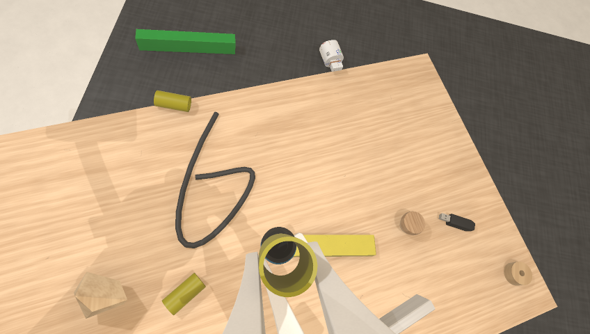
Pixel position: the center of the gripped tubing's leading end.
(280, 255)
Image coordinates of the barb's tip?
(278, 244)
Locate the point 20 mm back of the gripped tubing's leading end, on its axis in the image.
(283, 260)
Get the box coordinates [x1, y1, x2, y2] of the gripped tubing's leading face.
[258, 233, 302, 278]
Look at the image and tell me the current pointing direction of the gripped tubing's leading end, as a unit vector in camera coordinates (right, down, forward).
[-0.10, 0.16, 0.98]
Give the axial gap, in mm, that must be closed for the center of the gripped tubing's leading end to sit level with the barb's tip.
Can't tell exactly from nearly end-on: probably 0 to 17 mm. A side view would help.
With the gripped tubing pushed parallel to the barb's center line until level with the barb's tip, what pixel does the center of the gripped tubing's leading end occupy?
(280, 256)
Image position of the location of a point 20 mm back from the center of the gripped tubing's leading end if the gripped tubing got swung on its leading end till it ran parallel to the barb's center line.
(281, 255)
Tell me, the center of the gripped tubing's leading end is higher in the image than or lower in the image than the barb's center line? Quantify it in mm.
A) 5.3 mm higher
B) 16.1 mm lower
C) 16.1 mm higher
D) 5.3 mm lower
D
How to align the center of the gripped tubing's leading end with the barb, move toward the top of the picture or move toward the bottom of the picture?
Up
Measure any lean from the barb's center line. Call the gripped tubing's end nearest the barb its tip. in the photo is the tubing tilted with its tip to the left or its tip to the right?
left
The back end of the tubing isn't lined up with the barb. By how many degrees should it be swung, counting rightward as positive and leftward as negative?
-2.9°
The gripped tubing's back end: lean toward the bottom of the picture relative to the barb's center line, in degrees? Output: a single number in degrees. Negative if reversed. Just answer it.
5.1
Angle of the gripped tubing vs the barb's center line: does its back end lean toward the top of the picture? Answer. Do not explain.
No
